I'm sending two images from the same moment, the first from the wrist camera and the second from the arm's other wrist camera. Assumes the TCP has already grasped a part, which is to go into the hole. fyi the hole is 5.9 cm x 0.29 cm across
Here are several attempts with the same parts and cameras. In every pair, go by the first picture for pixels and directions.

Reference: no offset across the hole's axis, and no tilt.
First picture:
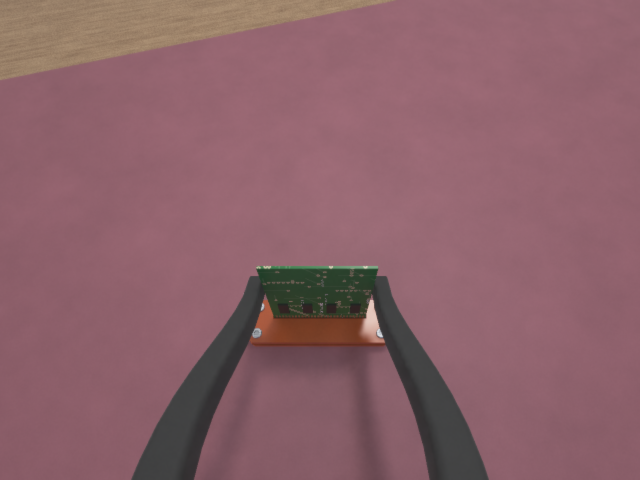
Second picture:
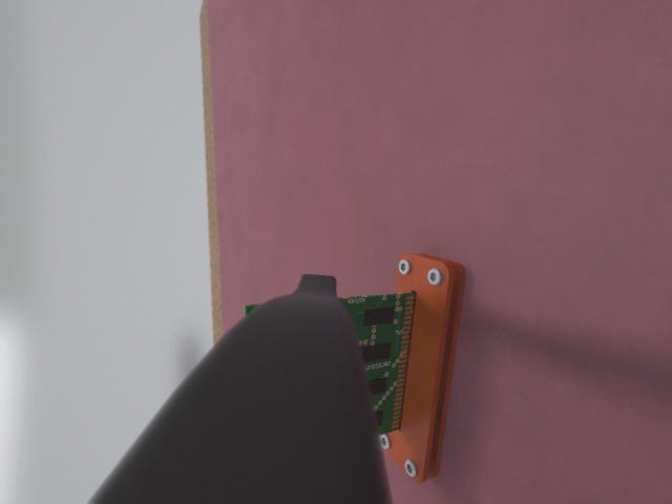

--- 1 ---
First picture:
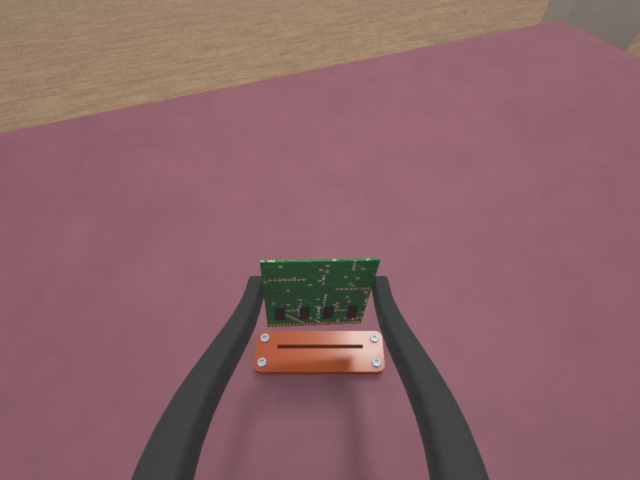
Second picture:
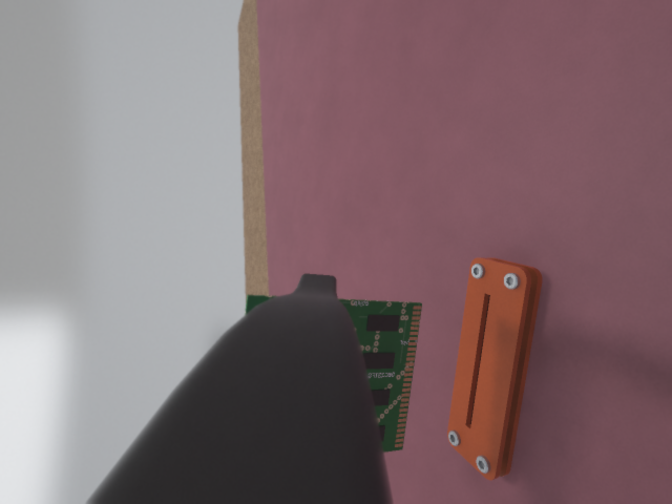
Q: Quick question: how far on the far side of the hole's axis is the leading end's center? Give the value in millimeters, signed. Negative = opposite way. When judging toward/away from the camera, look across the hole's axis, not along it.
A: 2.7

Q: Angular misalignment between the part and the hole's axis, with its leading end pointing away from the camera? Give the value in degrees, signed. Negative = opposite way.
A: -3

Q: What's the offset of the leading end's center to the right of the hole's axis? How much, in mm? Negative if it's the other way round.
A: -2.6

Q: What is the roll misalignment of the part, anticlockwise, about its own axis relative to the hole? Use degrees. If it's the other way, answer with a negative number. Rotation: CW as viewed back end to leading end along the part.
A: 4

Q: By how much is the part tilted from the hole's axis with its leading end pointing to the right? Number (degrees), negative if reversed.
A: -4

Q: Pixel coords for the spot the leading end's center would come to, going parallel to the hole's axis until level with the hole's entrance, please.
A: (316, 343)

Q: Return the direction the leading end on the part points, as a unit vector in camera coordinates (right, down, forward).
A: [-0.07, 0.66, 0.75]

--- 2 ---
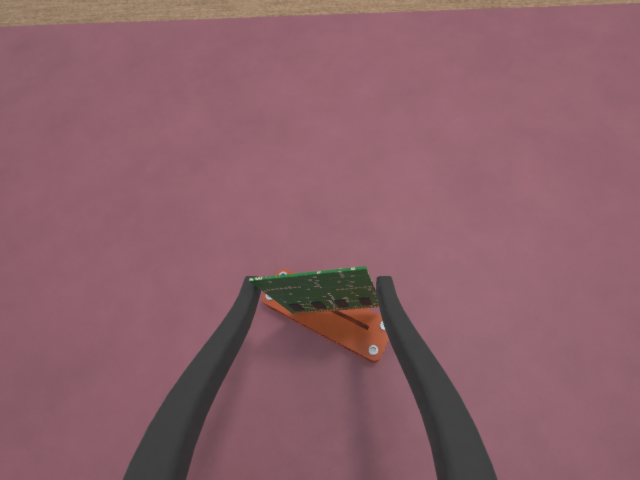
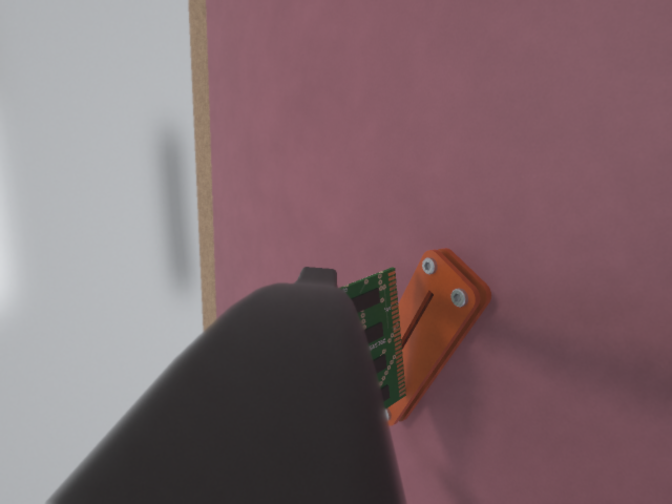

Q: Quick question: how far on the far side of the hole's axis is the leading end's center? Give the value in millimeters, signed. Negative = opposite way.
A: -4.3

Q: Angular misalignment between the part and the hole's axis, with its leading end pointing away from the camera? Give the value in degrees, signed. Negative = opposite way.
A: 2

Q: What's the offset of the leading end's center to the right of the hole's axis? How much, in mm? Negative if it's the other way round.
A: 5.0

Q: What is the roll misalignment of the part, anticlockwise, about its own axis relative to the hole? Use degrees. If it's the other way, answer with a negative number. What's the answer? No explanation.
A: 29

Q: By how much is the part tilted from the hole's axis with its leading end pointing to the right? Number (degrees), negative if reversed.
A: 10

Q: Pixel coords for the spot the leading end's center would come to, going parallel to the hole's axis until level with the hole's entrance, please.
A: (336, 312)

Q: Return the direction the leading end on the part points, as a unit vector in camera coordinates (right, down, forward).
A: [0.24, 0.44, 0.86]

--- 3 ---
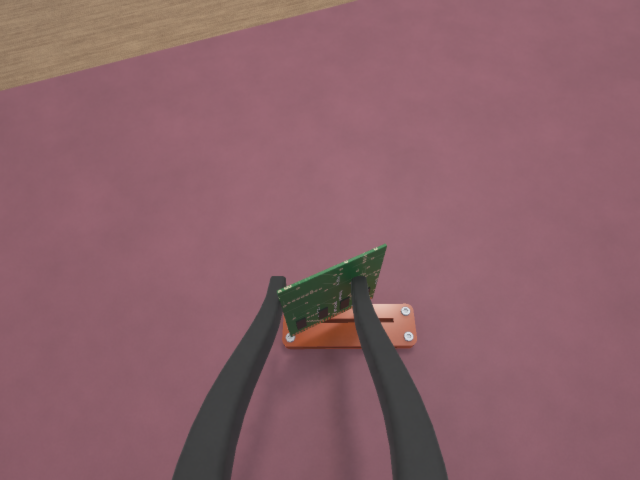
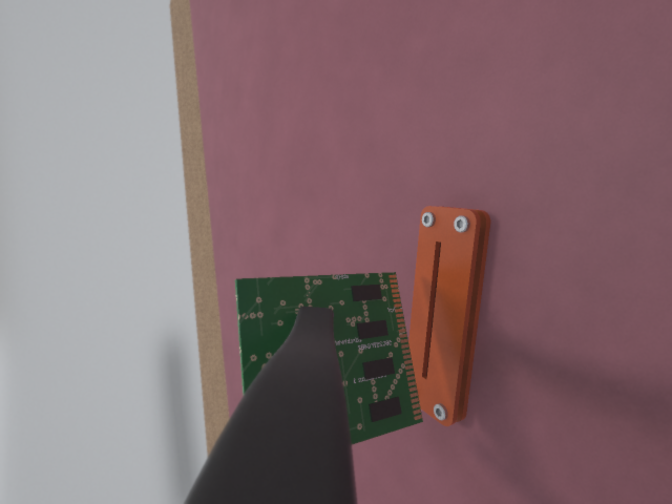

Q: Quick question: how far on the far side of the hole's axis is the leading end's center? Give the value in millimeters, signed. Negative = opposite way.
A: -1.4

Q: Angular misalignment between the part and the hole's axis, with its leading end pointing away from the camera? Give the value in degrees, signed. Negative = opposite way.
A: -3

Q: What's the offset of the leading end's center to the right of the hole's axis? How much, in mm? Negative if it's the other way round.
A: -10.8

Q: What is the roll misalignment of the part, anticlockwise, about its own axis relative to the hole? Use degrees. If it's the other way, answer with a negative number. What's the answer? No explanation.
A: 26

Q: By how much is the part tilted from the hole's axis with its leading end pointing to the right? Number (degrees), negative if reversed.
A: -1

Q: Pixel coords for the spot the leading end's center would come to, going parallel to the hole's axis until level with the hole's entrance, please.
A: (332, 322)

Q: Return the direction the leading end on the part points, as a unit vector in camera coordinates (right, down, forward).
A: [0.00, 0.55, 0.84]

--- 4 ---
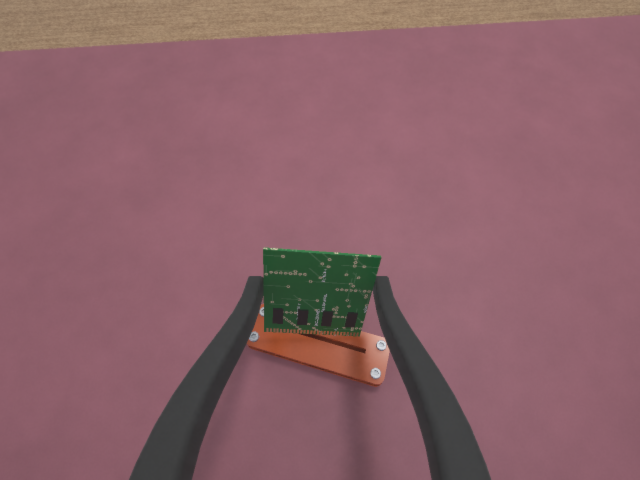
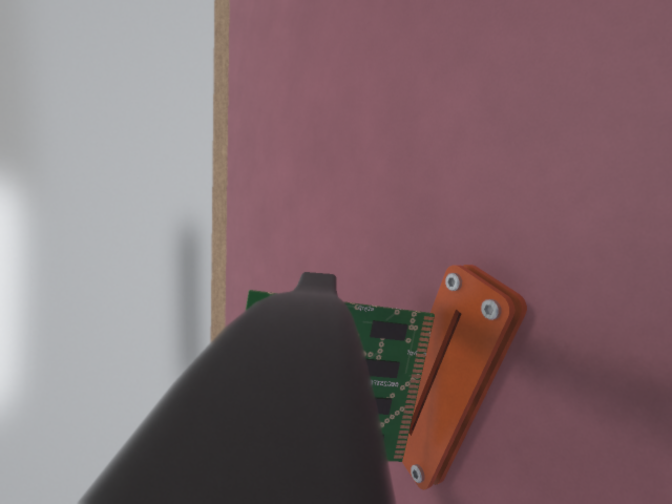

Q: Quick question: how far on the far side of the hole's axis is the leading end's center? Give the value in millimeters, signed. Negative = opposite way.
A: 1.3

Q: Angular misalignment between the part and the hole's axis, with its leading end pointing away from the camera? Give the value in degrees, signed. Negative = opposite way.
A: -17

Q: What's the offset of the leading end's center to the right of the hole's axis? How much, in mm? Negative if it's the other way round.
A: -3.8

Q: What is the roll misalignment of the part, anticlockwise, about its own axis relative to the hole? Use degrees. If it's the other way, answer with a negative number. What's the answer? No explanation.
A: 16

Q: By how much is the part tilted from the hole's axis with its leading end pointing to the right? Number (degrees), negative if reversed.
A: -8

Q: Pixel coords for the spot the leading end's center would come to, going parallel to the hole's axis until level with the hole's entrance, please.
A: (312, 336)

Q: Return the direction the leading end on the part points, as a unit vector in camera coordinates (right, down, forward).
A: [-0.11, 0.77, 0.62]
